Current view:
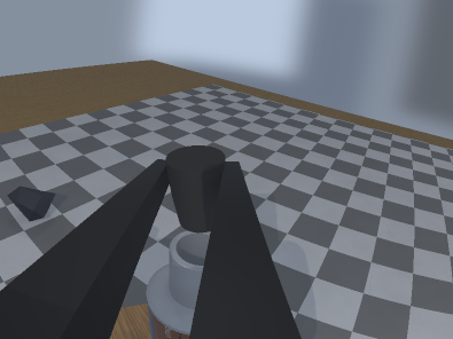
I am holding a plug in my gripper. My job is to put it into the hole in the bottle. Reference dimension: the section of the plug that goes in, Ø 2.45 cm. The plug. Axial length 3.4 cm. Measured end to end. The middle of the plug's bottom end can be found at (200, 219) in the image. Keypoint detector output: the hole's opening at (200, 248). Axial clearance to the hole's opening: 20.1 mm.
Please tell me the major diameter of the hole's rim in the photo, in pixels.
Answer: 48 px
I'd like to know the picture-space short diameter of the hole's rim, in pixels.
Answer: 32 px
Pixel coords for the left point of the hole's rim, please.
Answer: (176, 245)
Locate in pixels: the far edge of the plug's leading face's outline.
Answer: (202, 207)
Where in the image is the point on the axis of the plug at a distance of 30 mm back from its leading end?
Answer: (195, 165)
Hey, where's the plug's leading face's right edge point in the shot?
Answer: (222, 219)
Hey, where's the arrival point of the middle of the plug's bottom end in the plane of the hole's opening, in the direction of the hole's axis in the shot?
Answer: (198, 248)
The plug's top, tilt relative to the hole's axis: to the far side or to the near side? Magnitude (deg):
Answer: far side, 1°
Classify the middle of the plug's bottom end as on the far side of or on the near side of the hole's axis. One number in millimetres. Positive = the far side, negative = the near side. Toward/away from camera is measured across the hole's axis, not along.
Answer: 0
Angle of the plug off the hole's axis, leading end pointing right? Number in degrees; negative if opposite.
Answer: 9
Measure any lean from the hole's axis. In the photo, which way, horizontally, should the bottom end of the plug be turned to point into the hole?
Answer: Left
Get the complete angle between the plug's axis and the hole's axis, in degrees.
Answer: 9°
